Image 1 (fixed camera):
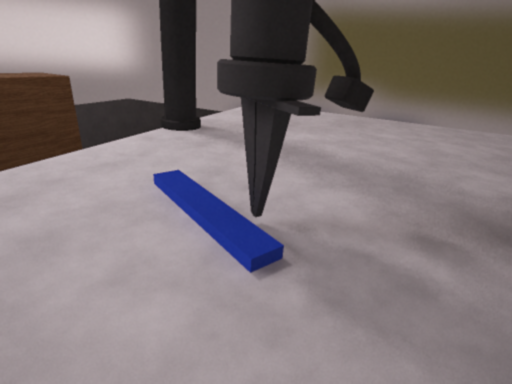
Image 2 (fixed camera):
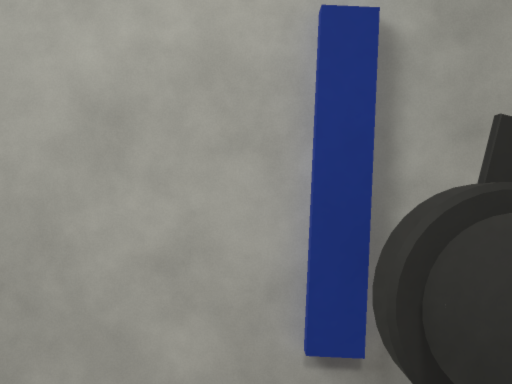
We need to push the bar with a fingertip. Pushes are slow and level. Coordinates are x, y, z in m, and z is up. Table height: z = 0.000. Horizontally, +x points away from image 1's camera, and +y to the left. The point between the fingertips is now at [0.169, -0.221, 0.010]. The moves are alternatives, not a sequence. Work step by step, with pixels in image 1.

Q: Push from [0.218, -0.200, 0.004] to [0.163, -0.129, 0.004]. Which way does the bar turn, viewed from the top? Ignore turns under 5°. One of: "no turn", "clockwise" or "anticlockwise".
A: Center of mass: [205, 208]
Path: [238, 198] to [164, 217]
Looking along the push, its line passes 0.008 m right of the center of mass.
Pushing on the right turns it counterclockwise.
Answer: anticlockwise

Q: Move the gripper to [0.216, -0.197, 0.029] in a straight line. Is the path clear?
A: Path of the gripper's tip: [256, 215] to [236, 178]
Height above the table: 0.010 m to 0.029 m
Nothing is in the way.
Answer: Yes
